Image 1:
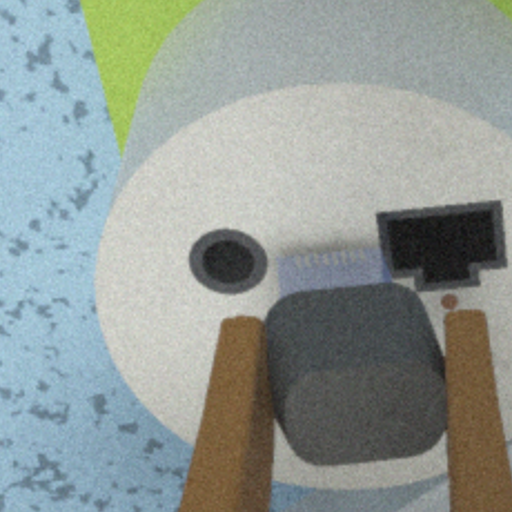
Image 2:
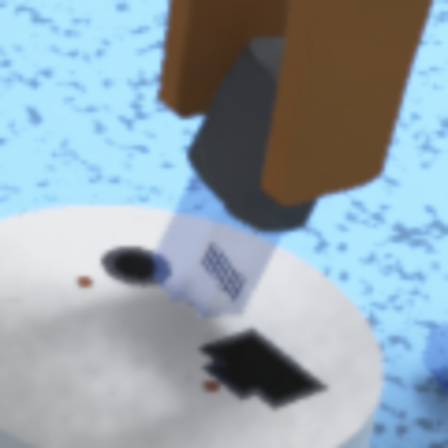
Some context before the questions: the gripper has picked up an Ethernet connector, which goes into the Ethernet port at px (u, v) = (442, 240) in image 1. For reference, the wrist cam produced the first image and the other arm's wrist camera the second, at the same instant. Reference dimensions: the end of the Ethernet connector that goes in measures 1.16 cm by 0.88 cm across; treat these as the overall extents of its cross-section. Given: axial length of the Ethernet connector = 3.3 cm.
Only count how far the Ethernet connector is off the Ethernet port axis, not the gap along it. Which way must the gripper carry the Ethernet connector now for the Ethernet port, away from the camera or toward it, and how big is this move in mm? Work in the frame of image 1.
Toward the camera, 2.3 mm.
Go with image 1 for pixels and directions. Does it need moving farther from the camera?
No.
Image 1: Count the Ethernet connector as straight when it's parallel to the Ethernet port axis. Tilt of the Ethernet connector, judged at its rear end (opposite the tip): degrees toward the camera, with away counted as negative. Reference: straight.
11°
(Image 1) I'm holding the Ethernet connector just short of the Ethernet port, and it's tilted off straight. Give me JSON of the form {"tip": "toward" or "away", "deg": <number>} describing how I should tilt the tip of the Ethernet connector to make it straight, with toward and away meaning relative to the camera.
{"tip": "toward", "deg": 11}
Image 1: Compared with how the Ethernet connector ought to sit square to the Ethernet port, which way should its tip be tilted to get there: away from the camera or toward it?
Toward it
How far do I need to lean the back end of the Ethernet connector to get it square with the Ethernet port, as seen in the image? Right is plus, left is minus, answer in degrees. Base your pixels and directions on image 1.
-8°
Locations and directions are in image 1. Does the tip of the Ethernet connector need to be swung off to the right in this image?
Yes.
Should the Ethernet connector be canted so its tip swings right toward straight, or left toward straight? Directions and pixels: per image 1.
Right
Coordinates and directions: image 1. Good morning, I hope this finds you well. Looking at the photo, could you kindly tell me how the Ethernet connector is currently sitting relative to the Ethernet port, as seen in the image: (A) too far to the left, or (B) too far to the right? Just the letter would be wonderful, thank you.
A
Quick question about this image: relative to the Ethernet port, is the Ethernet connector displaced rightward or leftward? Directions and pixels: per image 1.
It's displaced leftward.
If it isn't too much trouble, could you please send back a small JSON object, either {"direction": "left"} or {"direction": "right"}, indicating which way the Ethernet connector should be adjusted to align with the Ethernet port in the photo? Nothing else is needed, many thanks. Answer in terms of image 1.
{"direction": "right"}
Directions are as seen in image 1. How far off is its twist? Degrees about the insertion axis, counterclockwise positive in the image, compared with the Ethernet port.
-5
